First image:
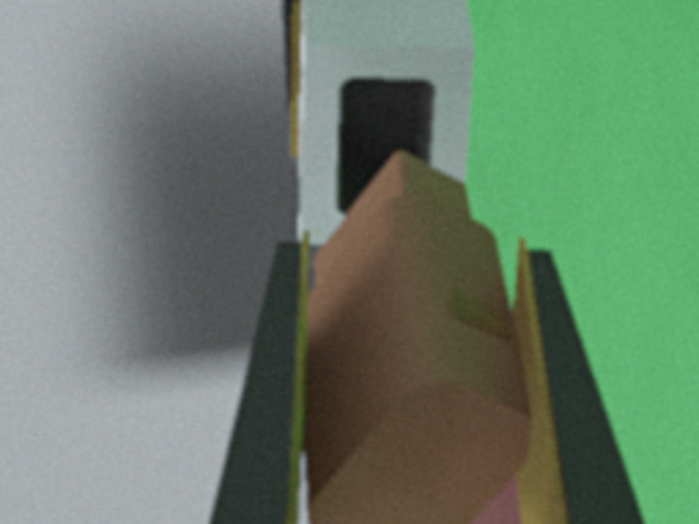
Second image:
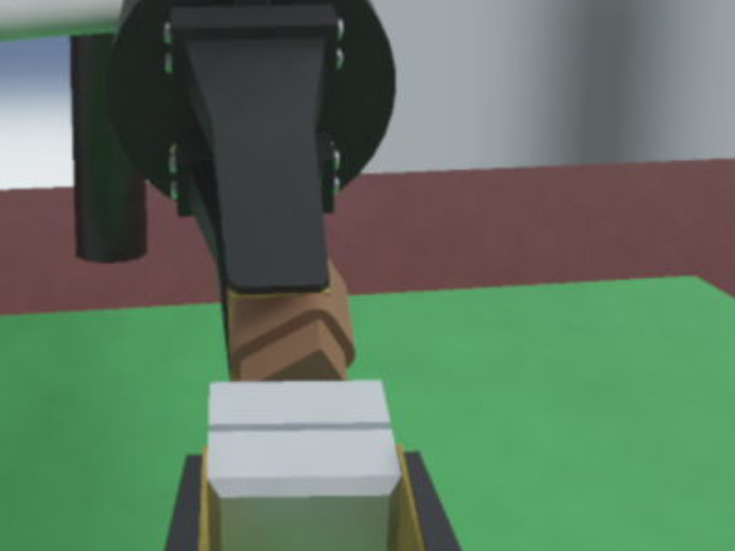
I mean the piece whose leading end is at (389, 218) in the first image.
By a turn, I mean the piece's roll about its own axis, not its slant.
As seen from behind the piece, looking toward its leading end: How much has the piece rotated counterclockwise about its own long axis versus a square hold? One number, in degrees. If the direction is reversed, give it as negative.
-32

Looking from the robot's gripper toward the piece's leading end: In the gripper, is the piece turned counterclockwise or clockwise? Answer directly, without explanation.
clockwise

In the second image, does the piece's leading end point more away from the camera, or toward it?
toward
